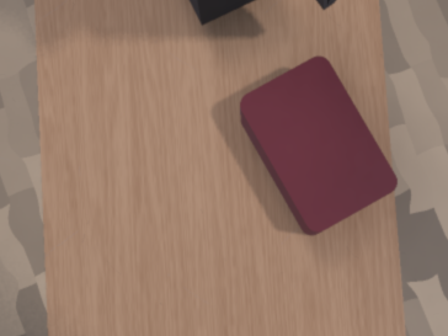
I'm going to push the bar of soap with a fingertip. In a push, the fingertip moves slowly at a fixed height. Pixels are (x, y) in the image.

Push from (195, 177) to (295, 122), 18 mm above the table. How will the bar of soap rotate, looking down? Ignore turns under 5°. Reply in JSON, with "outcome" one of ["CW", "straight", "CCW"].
{"outcome": "CW"}
